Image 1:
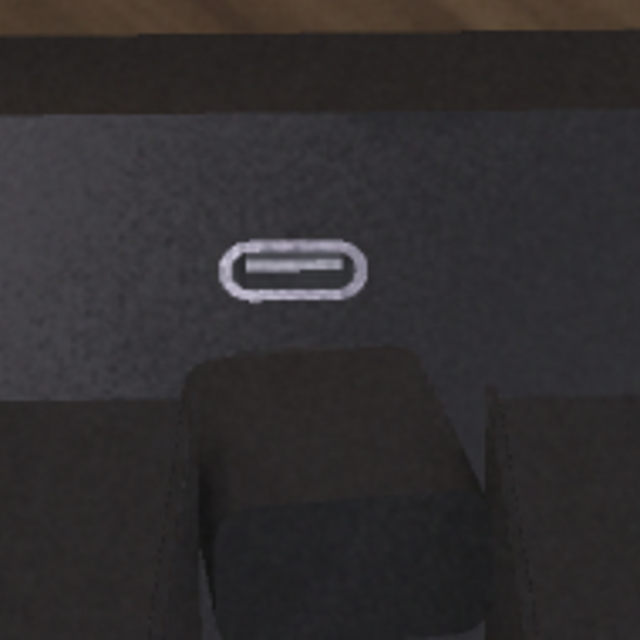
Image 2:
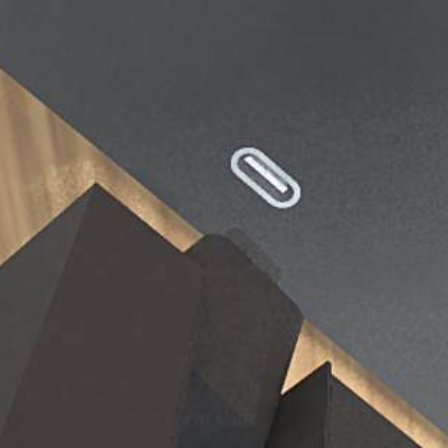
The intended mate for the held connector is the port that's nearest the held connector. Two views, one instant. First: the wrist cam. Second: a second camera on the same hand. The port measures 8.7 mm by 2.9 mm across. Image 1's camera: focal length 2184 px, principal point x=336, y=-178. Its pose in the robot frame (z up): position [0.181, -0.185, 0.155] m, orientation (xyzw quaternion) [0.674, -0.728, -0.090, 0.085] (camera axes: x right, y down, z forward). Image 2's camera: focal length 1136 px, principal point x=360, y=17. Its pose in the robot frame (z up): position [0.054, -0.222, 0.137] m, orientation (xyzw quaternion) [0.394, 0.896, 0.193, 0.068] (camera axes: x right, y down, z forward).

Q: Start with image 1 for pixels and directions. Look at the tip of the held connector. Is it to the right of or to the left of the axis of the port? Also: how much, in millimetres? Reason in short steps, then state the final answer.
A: Tip at x=288, y=364, port at x=293, y=270
Gap along the axis ≈ 15.1 mm
Pushed straight in, it lands at x=293, y=258
Its miss has a component of 0.9 px to the left
Scale that way ≈ 14.48 px/mm
Offset = 0.9 / 14.48 = 0.1 mm
Answer: Left, 0.1 mm
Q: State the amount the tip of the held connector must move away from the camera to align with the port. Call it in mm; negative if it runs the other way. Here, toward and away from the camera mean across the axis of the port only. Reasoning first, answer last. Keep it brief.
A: Image 1: tip at x=288, y=364, port at x=293, y=270
Image 2: tip at x=254, y=254, port at x=265, y=177
Let g be the gap along the axis, d the offset away from image 1's camera, and s the offset to the right in image 1
s ≈ -0.1 mm
In image 1 it looks 5.8 mm out along the axis: 0.44 g + 0.9 d = 5.8
In image 2 it looks 8.5 mm out along the axis: 0.52 g - 0.62 d - 0.59 s = 8.5
Solving: g = 15.1 mm, d = -0.9 mm
Answer: 0.9
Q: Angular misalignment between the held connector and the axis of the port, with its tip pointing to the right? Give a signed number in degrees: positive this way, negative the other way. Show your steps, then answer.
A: Tip at x=288, y=364
20 mm back along its center line: x=336, y=512
If it were straight, that would be at x=281, y=546
The difference has a component of 53.7 px to the right
At about 18.72 px/mm, that's 53.7 / 18.72 = 2.9 mm
Its rear end leans asin(2.9 / 20) = 8° that way, so its tip points to the left
Answer: -8
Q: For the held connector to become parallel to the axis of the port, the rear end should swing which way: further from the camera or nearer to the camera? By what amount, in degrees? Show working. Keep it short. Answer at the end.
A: Tip at x=288, y=364
20 mm back along its center line: x=336, y=512
If it were straight, that would be at x=281, y=546
The difference has a component of 33.0 px nearer to the camera
At about 16.67 px/mm, that's 33.0 / 16.67 = 2.0 mm
Its rear end leans asin(2.0 / 20) = 6° that way, so its tip points further from the camera
Answer: Further, 6 deg
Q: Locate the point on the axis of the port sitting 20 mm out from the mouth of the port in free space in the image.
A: x=287, y=418
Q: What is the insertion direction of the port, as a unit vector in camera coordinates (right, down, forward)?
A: [0.00, -0.25, 0.97]
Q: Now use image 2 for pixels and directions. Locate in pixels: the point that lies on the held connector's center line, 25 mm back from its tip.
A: x=192, y=404
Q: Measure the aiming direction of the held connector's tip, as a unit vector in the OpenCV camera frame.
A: [0.14, -0.35, 0.93]
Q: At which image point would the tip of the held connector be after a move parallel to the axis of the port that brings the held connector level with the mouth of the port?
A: x=260, y=182
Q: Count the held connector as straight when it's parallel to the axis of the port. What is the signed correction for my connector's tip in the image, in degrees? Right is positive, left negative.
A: -10°
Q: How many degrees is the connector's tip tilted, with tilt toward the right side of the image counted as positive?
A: 10°
